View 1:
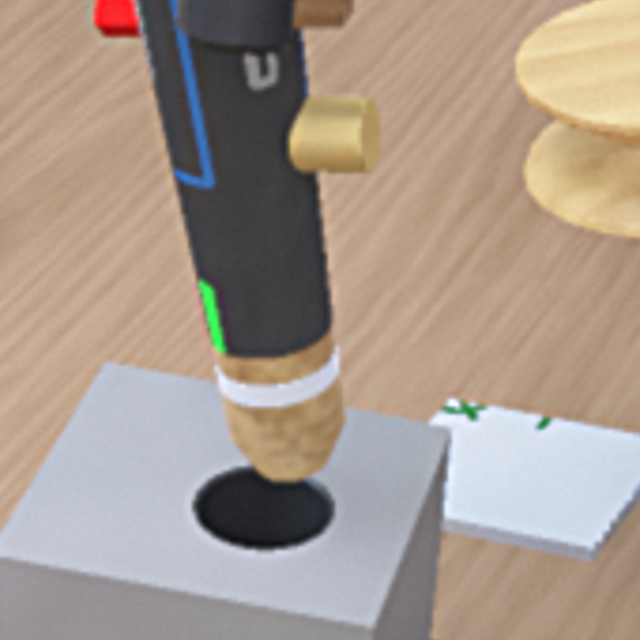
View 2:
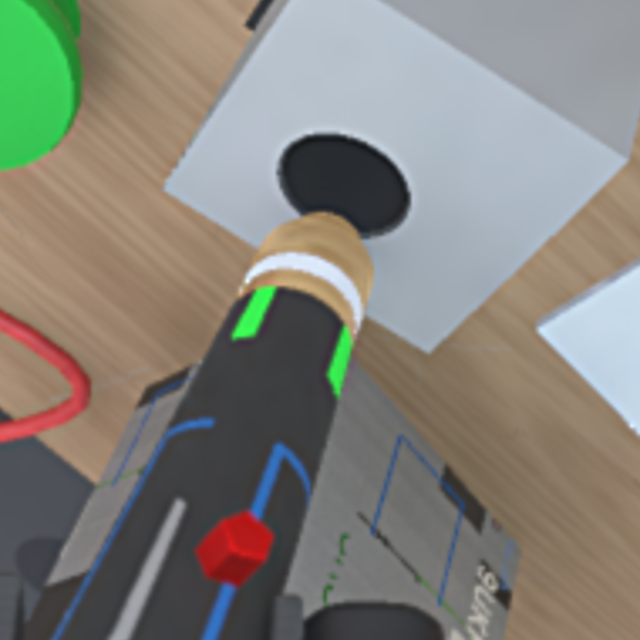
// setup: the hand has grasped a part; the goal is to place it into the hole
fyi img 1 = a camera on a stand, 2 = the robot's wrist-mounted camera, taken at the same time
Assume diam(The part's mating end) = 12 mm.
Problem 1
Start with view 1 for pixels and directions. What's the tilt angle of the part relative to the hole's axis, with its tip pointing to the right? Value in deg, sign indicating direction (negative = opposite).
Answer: 11.0

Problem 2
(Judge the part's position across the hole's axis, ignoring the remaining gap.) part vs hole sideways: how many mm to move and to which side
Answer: 3 mm, left

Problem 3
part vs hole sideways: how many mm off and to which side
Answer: 3 mm, right

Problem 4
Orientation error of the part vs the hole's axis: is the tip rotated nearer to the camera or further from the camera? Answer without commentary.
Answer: nearer

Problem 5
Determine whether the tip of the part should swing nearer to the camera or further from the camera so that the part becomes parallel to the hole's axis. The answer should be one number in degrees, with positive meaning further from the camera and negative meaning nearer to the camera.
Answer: 2.6

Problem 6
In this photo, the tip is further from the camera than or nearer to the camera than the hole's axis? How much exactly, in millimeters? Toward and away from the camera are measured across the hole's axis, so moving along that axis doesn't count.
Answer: 1 mm further
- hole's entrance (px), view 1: (264,507)
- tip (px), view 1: (293,459)
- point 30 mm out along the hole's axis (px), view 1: (279,264)
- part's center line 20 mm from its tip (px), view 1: (266,294)
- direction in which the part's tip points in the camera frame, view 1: [0.05, 0.87, 0.48]
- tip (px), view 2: (325,243)
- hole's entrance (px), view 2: (343,187)
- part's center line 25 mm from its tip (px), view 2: (263,399)
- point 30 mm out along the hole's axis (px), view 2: (242,401)
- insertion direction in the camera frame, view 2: [0.39, -0.59, 0.71]
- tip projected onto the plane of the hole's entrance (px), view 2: (342,205)
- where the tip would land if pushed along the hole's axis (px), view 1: (290,504)
